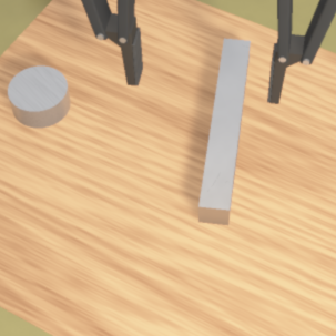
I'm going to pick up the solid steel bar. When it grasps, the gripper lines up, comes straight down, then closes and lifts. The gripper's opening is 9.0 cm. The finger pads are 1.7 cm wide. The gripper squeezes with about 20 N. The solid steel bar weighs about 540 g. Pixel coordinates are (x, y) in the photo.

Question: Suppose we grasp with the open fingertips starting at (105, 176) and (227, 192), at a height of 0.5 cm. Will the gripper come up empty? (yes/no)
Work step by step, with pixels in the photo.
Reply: Way in: a finger hits the solid steel bar at (232, 171).
Answer: yes
